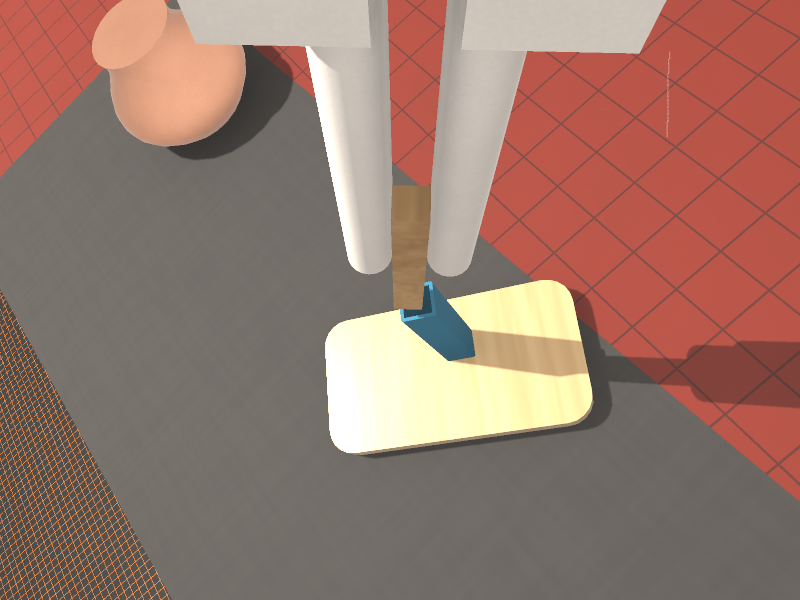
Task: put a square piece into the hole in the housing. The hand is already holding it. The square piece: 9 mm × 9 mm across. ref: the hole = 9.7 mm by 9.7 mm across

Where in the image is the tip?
(408, 296)
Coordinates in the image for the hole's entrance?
(416, 301)
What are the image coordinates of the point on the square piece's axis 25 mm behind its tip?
(409, 265)
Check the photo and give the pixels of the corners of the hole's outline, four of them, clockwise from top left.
(401, 290), (428, 285), (432, 312), (404, 318)
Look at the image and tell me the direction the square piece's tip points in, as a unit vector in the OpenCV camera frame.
[0.01, 0.34, 0.94]
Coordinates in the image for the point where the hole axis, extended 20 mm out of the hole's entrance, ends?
(396, 281)
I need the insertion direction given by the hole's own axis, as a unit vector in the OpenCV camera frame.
[0.33, 0.30, 0.89]
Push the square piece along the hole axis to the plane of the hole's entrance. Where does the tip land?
(414, 301)
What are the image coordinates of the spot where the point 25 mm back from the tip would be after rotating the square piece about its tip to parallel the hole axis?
(381, 268)
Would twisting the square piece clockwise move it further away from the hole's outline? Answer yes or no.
Yes
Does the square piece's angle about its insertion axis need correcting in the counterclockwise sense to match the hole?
Yes.
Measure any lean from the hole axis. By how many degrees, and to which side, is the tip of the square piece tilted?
19° to the left
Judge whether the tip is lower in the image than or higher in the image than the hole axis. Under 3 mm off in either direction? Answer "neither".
neither
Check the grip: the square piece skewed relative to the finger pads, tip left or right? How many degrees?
0°
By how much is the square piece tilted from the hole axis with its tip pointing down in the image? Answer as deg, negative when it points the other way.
+1
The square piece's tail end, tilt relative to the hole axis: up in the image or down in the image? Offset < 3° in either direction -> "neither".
neither
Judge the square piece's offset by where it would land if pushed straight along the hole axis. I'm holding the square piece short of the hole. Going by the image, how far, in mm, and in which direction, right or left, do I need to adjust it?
0.9 mm, right
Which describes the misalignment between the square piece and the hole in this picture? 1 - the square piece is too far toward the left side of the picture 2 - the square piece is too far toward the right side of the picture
1
